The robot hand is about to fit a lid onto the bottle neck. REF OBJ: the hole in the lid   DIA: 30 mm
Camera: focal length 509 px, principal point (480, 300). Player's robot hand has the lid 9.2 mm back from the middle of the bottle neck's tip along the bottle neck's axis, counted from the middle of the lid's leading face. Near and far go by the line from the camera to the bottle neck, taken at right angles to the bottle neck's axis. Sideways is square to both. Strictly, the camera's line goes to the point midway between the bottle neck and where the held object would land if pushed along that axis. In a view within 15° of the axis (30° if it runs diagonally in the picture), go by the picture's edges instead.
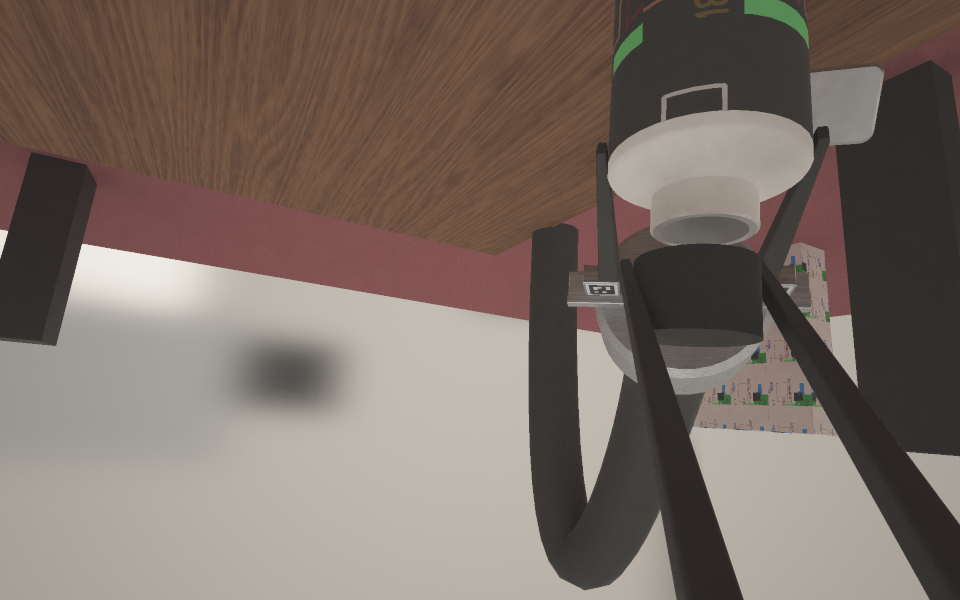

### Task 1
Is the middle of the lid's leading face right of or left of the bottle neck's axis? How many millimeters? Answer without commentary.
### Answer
2.2 mm left
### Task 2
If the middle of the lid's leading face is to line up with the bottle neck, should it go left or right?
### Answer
Right
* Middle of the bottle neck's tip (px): (703, 232)
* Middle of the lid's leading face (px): (694, 262)
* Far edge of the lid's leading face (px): (694, 277)
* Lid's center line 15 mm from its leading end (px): (694, 313)
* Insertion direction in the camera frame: [0.09, -0.97, 0.21]
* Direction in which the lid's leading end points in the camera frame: [0.08, -0.98, 0.20]
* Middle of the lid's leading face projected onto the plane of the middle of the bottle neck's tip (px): (694, 231)
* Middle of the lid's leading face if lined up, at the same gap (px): (703, 262)
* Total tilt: 1 deg
